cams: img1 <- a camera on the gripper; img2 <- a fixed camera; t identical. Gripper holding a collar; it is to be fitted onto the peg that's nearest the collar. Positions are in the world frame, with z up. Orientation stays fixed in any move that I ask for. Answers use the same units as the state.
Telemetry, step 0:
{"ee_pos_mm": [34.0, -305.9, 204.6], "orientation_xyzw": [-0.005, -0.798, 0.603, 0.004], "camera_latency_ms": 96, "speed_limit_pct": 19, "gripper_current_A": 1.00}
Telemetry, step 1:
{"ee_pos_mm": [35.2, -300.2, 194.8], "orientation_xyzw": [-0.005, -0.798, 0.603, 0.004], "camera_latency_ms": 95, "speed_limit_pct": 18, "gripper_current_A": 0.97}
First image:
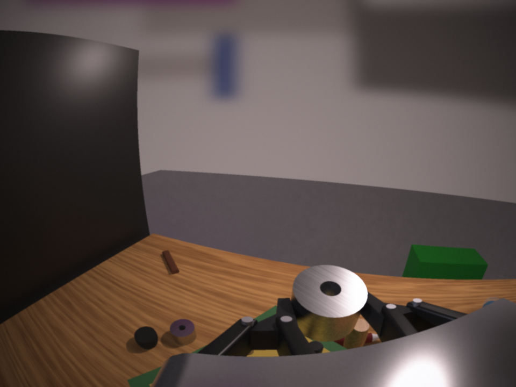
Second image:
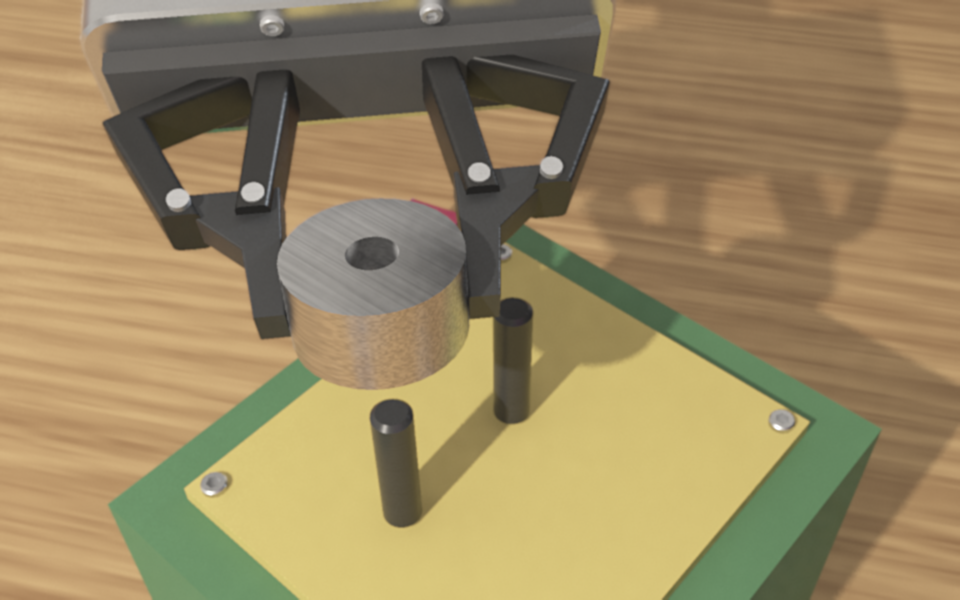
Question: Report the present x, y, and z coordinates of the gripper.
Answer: [35.2, -300.2, 194.8]

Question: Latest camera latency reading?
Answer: 95 ms
